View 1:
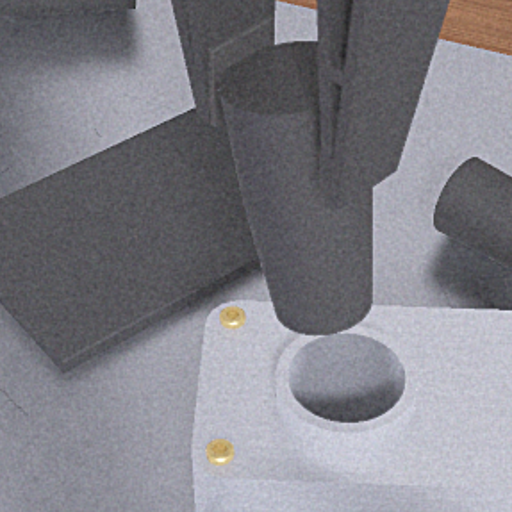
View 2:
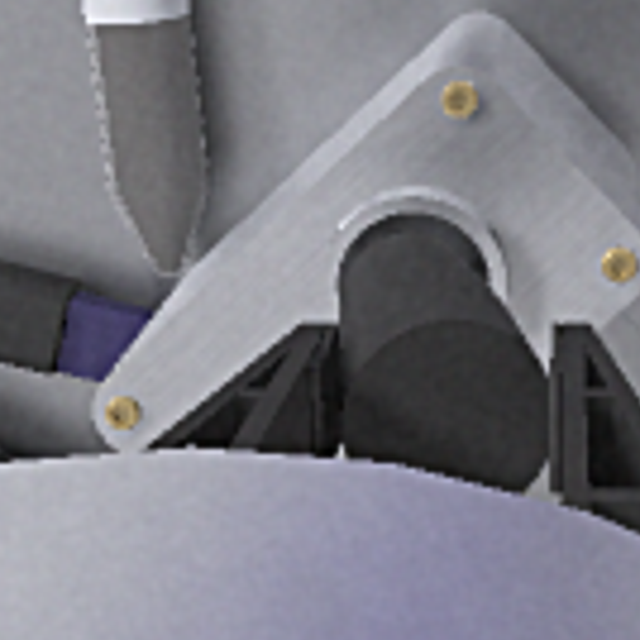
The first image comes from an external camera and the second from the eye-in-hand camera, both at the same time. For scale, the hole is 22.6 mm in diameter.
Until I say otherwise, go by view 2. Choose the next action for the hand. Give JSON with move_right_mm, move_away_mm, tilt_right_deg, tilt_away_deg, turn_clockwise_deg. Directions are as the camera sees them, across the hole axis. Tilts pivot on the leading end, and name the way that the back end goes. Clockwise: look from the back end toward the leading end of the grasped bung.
{"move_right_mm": 0.4, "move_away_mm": 6.0, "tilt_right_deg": -10, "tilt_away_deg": 4, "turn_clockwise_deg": 0}

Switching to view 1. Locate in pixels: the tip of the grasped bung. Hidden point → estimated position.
(323, 303)

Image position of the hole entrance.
(346, 376)

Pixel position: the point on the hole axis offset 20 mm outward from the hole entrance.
(351, 304)

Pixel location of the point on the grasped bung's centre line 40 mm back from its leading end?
(295, 109)

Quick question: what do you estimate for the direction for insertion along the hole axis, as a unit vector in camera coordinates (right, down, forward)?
[-0.02, 0.70, 0.71]

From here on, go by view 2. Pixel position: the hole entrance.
(414, 286)

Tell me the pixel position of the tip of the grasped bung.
(408, 296)

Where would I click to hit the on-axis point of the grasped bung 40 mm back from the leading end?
(444, 403)

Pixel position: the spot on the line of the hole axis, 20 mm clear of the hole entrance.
(400, 330)

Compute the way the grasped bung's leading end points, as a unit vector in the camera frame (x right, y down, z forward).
[-0.19, -0.23, 0.96]

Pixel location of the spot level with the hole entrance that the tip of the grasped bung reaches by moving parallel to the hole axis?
(423, 248)

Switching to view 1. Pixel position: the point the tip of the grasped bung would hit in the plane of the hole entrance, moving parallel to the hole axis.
(319, 388)

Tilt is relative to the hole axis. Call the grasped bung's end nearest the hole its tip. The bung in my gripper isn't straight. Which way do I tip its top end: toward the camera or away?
Toward the camera.

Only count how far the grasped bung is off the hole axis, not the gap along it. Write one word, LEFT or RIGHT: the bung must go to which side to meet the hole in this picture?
RIGHT

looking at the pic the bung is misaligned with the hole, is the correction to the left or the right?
to the right
